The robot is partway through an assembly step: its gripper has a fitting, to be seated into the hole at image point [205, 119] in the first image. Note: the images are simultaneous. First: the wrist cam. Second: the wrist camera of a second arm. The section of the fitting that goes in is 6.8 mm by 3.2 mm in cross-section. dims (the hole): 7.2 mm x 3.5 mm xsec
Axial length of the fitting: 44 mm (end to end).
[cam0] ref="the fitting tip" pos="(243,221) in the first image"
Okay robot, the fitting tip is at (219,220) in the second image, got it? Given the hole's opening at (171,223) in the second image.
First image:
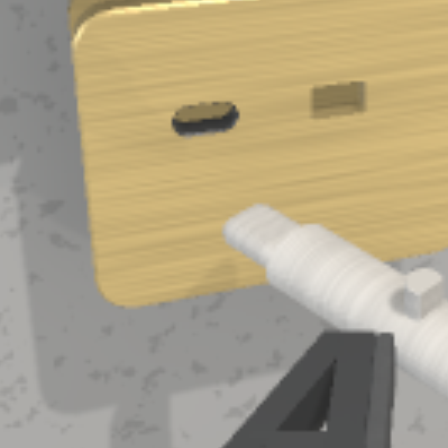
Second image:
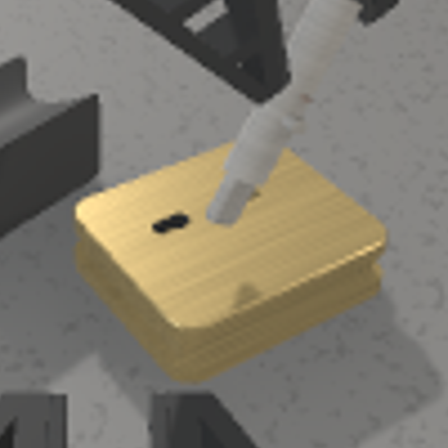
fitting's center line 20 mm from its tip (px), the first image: (364,297)
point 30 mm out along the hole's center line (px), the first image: (247,265)
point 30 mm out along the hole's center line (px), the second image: (174,83)
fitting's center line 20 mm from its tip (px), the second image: (273,121)
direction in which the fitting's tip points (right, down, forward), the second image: [-0.43, 0.87, 0.22]
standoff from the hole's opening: 0.0066 m
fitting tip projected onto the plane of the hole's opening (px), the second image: (217,250)
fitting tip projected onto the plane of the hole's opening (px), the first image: (234,192)
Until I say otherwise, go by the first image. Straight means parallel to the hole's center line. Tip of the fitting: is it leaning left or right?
Left.
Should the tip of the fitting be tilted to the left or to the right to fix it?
The tip should be tilted to the right.
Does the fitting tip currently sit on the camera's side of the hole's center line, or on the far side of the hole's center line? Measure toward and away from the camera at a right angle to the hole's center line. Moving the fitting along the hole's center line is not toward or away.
far side
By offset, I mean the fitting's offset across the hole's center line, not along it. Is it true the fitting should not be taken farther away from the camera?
Yes
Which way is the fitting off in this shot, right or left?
It's off to the right.
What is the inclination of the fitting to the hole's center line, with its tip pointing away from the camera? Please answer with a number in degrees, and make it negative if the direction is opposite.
-8
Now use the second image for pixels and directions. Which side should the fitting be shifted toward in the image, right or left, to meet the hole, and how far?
Left, 8.3 mm
